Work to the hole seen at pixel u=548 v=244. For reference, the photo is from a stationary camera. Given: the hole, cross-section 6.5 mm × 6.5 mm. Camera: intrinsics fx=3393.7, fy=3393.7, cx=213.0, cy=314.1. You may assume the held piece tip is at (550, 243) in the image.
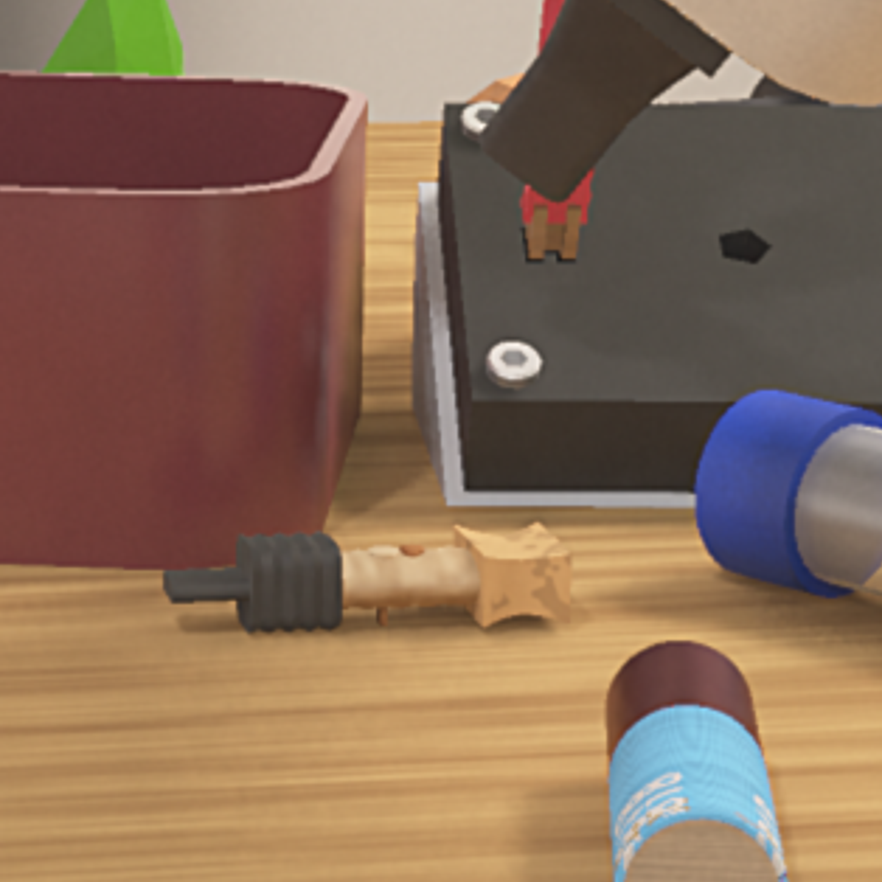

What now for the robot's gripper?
Shift the held piece 14.6 mm away from the camera. Then guide it straight in.
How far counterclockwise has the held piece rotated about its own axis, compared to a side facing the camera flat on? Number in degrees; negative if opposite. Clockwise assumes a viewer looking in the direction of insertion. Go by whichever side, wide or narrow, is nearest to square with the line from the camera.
+9
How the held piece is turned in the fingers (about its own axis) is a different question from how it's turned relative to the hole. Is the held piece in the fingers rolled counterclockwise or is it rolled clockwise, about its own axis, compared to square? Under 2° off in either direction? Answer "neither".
counterclockwise
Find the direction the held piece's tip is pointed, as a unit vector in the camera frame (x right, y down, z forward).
[-0.02, 0.74, 0.67]
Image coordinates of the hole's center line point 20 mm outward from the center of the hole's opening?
(561, 127)
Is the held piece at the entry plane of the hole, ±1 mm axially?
no
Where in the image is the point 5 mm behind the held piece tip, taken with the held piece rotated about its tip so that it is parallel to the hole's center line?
(553, 213)
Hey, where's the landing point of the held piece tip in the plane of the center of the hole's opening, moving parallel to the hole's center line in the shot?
(542, 318)
